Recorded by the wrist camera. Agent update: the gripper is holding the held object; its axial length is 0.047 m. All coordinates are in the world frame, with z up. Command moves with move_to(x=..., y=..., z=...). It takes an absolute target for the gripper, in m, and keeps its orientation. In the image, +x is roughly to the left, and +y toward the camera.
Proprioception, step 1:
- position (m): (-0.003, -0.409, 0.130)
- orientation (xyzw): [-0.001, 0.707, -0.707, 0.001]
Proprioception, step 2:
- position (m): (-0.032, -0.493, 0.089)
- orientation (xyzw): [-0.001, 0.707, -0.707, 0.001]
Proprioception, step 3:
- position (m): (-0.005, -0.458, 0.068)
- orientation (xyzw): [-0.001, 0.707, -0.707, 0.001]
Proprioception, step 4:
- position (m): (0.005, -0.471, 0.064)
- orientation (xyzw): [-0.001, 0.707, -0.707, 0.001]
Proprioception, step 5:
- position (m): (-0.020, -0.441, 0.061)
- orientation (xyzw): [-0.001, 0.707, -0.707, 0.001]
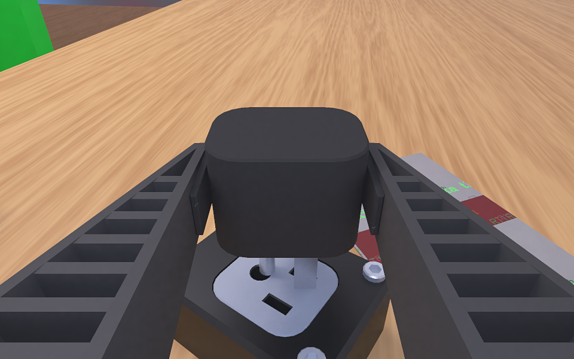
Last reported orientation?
[-0.001, 0.707, -0.707, 0.001]

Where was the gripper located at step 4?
(0.005, -0.471, 0.064)

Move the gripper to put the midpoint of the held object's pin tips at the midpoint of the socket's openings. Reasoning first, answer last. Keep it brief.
Now at (-0.020, -0.441, 0.061)
Move by (0.003, 0.004, 0.000)
x: -0.020 + 0.003 = -0.017
y: -0.441 + 0.004 = -0.437
z: 0.061 + 0.000 = 0.061
Answer: move_to(x=-0.017, y=-0.437, z=0.061)
